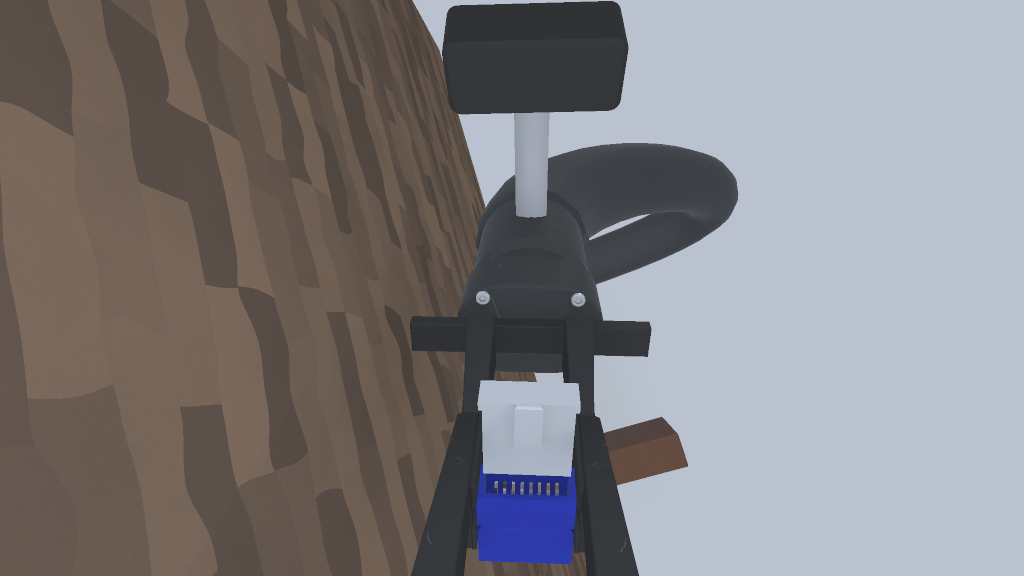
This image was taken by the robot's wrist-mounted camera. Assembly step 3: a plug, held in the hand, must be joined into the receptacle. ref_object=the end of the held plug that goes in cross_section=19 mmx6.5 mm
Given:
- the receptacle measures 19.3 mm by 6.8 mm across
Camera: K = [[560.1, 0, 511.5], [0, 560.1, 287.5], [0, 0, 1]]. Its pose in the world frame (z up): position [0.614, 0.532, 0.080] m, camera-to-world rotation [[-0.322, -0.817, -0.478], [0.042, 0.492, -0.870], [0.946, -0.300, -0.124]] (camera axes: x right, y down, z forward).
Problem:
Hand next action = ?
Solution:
It's lined up and straight, so push it straight in.
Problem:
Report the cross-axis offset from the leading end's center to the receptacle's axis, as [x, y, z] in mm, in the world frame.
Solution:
[0.0, 0.0, 0.0]
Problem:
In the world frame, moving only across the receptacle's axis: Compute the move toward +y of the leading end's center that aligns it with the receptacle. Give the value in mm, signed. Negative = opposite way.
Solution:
0.0
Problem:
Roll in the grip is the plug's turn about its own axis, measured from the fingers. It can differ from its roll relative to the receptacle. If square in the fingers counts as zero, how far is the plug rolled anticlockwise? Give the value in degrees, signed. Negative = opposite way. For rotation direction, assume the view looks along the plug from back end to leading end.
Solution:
0
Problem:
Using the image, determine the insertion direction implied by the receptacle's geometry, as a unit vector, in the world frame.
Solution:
[-0.95, 0.00, -0.32]
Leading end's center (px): (527, 464)
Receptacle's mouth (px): (526, 482)
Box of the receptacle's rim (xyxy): [482, 469, 570, 495]
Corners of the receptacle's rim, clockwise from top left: (485, 469), (568, 471), (570, 495), (482, 493)
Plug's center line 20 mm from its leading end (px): (529, 394)
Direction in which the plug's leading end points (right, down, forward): [-0.01, 0.87, 0.49]
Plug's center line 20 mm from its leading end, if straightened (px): (528, 394)
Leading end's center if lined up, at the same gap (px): (527, 464)
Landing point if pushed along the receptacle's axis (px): (526, 482)
